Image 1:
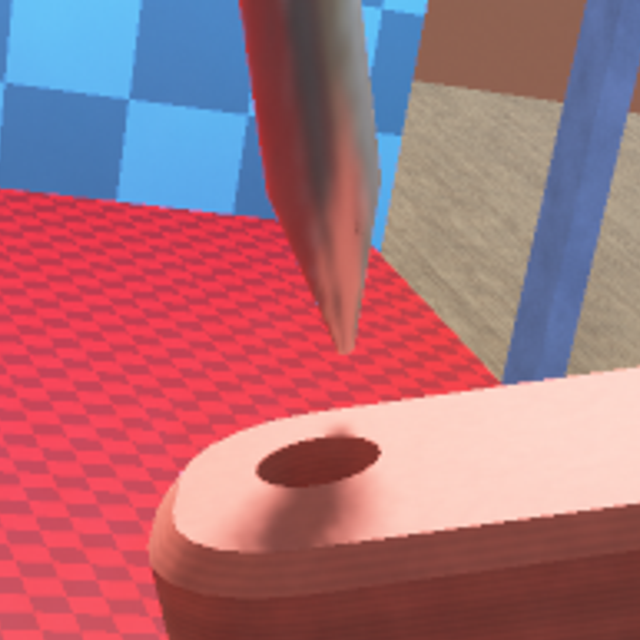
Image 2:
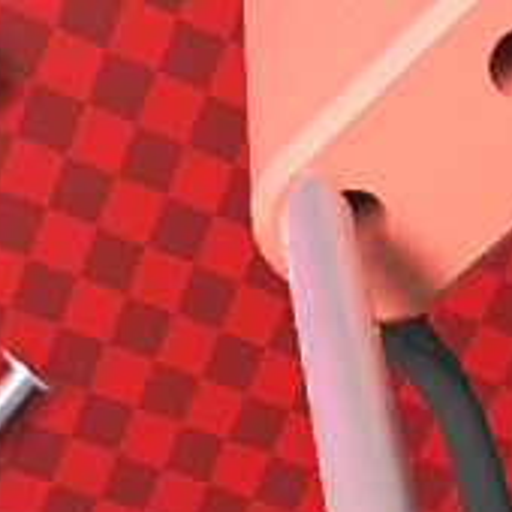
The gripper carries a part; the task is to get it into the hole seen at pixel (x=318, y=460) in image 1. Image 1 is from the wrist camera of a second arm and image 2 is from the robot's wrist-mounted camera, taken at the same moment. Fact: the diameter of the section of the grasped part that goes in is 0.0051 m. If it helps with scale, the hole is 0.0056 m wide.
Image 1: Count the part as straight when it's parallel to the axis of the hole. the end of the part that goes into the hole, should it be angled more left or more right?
right

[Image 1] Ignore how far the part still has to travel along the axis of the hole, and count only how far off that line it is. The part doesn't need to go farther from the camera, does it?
No, it doesn't.

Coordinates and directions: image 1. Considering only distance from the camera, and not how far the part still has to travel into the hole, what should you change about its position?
Move it closer to the camera

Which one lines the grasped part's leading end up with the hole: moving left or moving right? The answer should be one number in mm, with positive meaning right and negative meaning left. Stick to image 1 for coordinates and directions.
-2.1

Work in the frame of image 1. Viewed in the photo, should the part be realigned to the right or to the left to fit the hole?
Left
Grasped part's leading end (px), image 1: (345, 351)
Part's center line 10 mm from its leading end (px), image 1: (317, 132)
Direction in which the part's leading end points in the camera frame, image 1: [0.09, 0.84, 0.54]
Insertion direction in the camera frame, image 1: [0.13, 0.84, 0.52]
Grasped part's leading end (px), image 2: (307, 170)
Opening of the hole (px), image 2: (352, 222)
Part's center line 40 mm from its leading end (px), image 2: (369, 493)
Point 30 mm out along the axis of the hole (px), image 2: (379, 453)
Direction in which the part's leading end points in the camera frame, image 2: [-0.09, -0.68, 0.73]
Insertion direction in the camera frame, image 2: [-0.04, -0.69, 0.72]
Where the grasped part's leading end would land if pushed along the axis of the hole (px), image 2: (305, 154)
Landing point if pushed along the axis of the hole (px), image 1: (354, 403)

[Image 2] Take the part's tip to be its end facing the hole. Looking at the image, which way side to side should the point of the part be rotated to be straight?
Right

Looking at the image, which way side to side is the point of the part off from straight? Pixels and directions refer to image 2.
Left

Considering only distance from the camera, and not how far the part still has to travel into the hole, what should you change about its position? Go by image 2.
Move it farther from the camera
